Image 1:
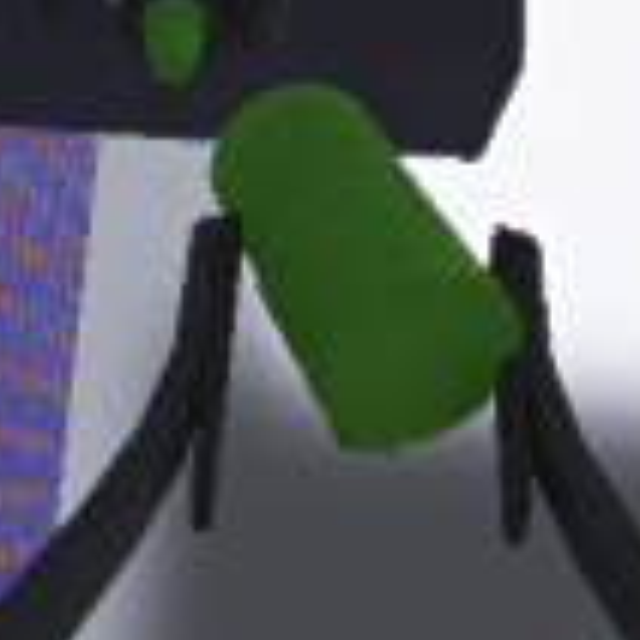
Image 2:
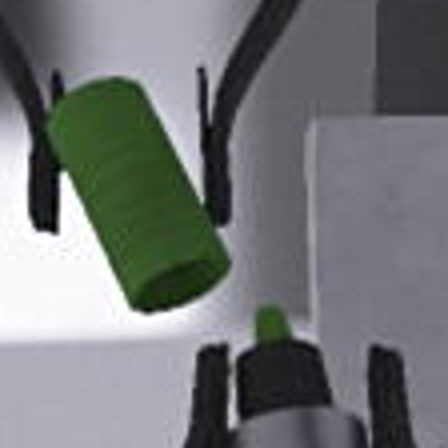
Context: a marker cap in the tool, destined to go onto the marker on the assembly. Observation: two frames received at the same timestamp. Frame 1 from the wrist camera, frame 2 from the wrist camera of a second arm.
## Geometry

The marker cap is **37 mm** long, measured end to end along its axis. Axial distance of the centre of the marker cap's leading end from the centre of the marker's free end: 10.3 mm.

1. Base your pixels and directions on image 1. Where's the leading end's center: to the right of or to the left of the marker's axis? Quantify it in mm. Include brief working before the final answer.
Leading end at (292, 160), marker at (172, 67)
Gap along the axis ≈ 10.3 mm
Pushed straight on, it lands at (291, 102)
Its miss has a component of 119.9 px to the right
Scale that way ≈ 8.8 px/mm
Offset = 119.9 / 8.8 = 13.6 mm
Answer: right, 13.6 mm
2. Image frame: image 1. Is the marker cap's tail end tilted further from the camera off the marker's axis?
no
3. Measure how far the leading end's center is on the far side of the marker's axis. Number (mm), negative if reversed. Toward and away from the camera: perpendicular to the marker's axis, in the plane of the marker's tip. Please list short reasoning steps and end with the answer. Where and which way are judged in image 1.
Image 1: leading end at (292, 160), marker at (172, 67)
Image 2: leading end at (180, 285), marker at (269, 312)
Let g be the gap along the axis, d the offset away from image 1's camera, and s the offset to the right in image 1
s ≈ 13.6 mm
In image 1 it looks 9.0 mm out along the axis: 0.6 g + 0.8 d - 0.06 s = 9.0
In image 2 it looks 7.0 mm out along the axis: 0.85 g - 0.52 d + 0.04 s = 7.0
Solving: g = 10.4 mm, d = 4.5 mm
Answer: +4.5
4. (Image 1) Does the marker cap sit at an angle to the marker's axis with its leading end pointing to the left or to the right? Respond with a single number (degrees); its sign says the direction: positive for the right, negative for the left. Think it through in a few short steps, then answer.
Leading end at (292, 160)
30 mm back along its center line: (396, 318)
If it were straight, that would be at (297, 368)
The difference has a component of 95.5 px to the right
At about 10.59 px/mm, that's 95.5 / 10.59 = 9.0 mm
Its tail end leans asin(9.0 / 30) = 17° that way, so its leading end points to the left
Answer: -17
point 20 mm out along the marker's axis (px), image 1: (162, 185)
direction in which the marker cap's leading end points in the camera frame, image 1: [-0.35, -0.54, 0.77]
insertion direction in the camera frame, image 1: [-0.04, -0.69, 0.72]
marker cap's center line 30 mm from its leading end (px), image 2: (112, 144)
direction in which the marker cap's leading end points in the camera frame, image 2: [0.44, 0.86, -0.28]
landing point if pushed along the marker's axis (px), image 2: (186, 337)
